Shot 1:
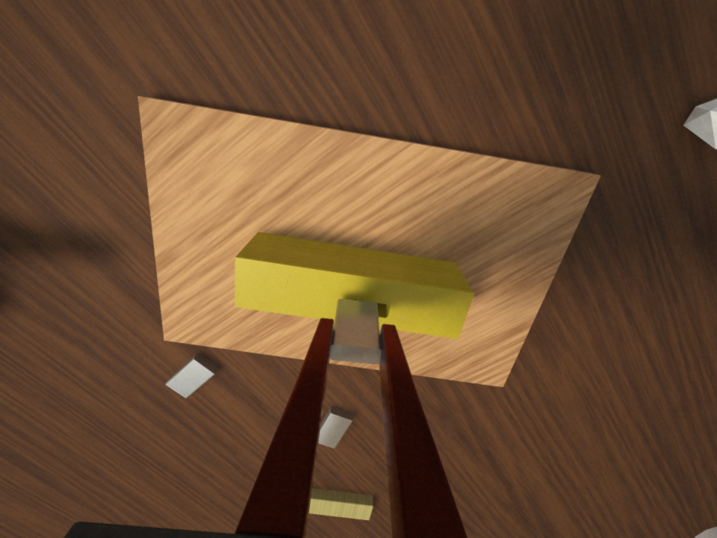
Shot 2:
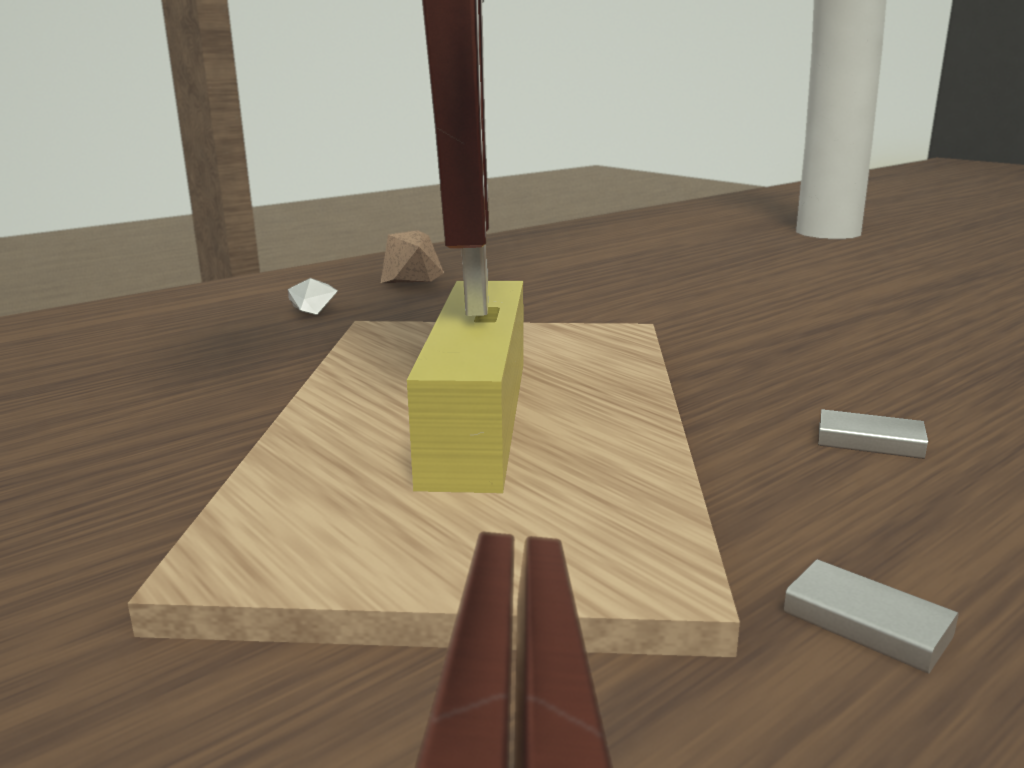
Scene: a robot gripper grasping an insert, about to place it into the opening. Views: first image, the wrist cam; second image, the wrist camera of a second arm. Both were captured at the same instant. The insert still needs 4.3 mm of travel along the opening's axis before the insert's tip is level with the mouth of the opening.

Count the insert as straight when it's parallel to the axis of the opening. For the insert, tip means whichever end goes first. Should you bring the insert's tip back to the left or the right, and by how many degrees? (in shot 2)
The left, 2°
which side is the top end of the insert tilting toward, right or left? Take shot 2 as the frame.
left
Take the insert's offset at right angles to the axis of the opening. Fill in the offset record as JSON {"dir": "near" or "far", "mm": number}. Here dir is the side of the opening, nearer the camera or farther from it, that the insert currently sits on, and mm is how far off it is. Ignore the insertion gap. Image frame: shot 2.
{"dir": "near", "mm": 6}
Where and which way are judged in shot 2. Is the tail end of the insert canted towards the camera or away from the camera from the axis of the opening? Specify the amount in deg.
0 degrees
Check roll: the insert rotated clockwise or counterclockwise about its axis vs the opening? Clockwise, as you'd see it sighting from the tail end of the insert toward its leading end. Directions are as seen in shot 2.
counterclockwise
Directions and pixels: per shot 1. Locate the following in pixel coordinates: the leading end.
(356, 307)
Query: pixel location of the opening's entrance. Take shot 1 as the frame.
(369, 308)
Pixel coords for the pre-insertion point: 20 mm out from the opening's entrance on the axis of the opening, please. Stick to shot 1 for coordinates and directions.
(370, 334)
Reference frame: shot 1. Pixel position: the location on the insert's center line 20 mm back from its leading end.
(356, 332)
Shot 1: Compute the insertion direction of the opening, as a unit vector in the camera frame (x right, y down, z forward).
[0.02, -0.41, 0.91]
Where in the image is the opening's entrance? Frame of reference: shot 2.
(487, 314)
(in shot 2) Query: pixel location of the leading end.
(477, 307)
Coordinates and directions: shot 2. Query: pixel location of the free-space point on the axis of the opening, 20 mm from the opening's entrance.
(485, 256)
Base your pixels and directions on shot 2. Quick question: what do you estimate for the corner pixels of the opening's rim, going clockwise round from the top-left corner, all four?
(479, 306), (500, 307), (495, 322), (473, 322)
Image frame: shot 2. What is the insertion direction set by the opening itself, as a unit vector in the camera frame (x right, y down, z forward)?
[0.01, 0.93, 0.36]
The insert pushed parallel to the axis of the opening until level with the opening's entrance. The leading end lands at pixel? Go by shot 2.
(477, 320)
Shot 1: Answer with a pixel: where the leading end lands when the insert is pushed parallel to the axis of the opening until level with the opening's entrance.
(357, 302)
